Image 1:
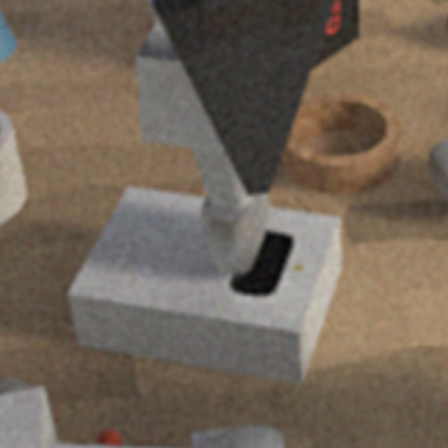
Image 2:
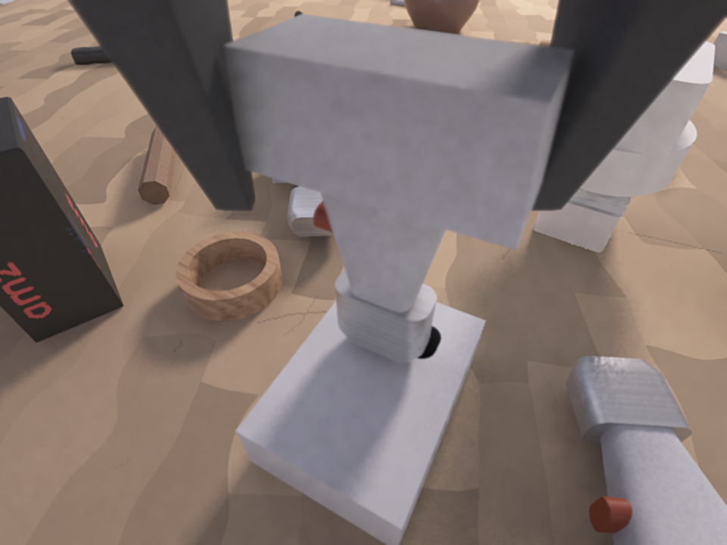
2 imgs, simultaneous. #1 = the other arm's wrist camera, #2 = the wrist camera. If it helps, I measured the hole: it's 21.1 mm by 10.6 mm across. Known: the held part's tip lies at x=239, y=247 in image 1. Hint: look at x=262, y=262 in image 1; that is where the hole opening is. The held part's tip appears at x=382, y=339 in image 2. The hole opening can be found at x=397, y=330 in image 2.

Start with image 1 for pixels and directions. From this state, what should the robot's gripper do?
Shift the held part 0.0047 m right and 0.0031 m to the near side. Then push it straight in.
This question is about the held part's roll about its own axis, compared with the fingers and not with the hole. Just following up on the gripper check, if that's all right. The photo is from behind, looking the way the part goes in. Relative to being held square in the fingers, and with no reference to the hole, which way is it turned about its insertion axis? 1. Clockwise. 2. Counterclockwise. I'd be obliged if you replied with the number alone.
1
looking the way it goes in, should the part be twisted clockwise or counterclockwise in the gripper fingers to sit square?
counterclockwise
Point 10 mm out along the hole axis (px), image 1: x=260, y=228
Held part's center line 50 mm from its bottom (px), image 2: x=392, y=136
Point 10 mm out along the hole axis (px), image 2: x=399, y=303
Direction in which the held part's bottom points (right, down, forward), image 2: [0.00, 0.71, 0.70]
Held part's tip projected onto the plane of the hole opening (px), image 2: x=382, y=344
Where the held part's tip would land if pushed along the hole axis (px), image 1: x=240, y=254
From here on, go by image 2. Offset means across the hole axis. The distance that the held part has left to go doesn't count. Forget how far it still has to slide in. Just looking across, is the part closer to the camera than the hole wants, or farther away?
closer
